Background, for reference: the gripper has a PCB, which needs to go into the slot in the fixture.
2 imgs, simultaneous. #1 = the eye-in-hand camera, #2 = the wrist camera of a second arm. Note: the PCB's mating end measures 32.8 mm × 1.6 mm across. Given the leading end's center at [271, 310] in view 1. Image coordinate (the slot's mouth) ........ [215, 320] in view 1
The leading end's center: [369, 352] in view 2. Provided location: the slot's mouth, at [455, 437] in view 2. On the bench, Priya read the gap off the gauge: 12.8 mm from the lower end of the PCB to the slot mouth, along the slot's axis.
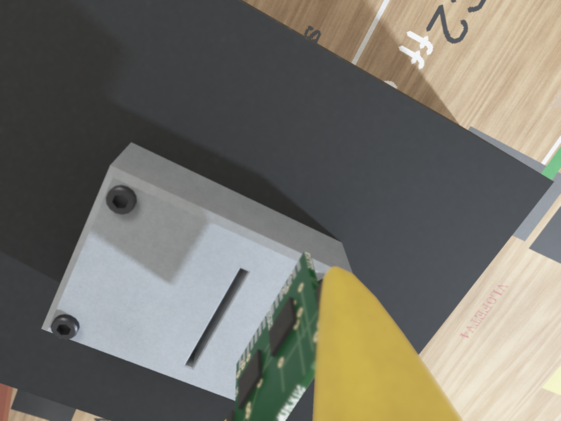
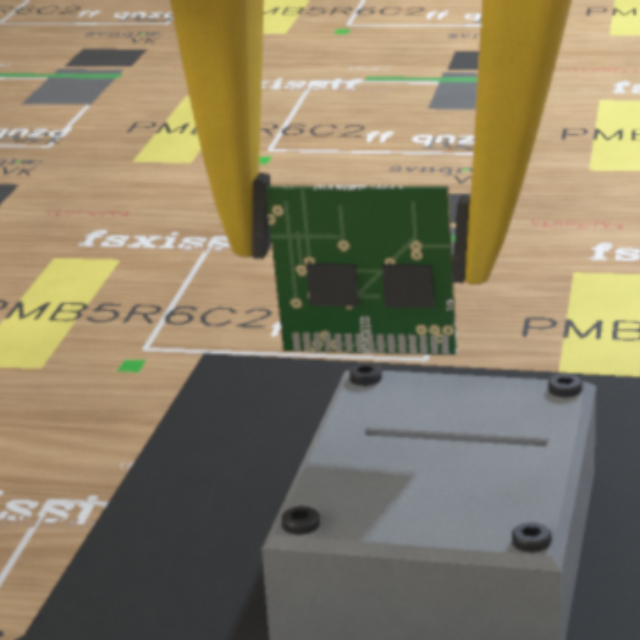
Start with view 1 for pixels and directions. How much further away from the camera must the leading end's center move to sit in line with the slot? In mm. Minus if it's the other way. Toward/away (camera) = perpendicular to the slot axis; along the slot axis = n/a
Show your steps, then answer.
View 1: leading end at [271, 310], slot at [215, 320]
View 2: leading end at [369, 352], slot at [455, 437]
Let g be the gap along the axis, d the offset away from view 1's camera, and s the offset to the right in view 1
s ≈ 13.5 mm
In view 1 it looks -3.6 mm out along the axis: 0.59 g + 0.81 d - 0.07 s = -3.6
In view 2 it looks 16.0 mm out along the axis: 0.87 g + 0.12 d + 0.47 s = 16.0
Solving: g = 12.8 mm, d = -12.6 mm
Answer: +12.6
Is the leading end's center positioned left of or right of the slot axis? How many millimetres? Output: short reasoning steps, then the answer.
Leading end at [271, 310], slot at [215, 320]
Gap along the axis ≈ 12.8 mm
Pushed straight in, it lands at [270, 281]
Its miss has a component of 53.2 px right
Scale that way ≈ 3.94 px/mm
Offset = 53.2 / 3.94 = 13.5 mm
Answer: right, 13.5 mm
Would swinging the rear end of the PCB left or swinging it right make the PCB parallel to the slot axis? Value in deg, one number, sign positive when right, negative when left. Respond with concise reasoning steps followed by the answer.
Leading end at [271, 310]
30 mm back along its center line: [279, 409]
If it were straight, that would be at [276, 413]
The difference has a component of 2.6 px right
At about 5.9 px/mm, that's 2.6 / 5.9 = 0.4 mm
Its rear end leans asin(0.4 / 30) = 1° that way, so its leading end points left
Answer: -1
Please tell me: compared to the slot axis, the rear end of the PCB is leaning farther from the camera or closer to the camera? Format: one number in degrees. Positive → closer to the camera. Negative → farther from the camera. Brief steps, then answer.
Leading end at [271, 310]
30 mm back along its center line: [279, 409]
If it were straight, that would be at [276, 413]
The difference has a component of 4.0 px closer to the camera
At about 4.51 px/mm, that's 4.0 / 4.51 = 0.9 mm
Its rear end leans asin(0.9 / 30) = 2° that way, so its leading end points farther from the camera
Answer: +2
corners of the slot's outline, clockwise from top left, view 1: [240, 268], [248, 272], [192, 368], [184, 365]
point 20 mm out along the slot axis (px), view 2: [453, 338]
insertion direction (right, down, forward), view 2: [0.04, 0.88, 0.48]
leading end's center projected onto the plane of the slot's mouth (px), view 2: [372, 412]
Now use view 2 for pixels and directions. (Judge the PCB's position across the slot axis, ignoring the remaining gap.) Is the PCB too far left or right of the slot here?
left
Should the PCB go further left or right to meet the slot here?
right
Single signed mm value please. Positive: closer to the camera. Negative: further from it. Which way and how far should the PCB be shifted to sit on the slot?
10.4
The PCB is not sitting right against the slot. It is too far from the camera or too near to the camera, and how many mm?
Too far from the camera, by 10.4 mm.
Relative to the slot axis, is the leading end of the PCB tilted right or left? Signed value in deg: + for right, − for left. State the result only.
+2
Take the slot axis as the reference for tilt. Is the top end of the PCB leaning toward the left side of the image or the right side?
Left side
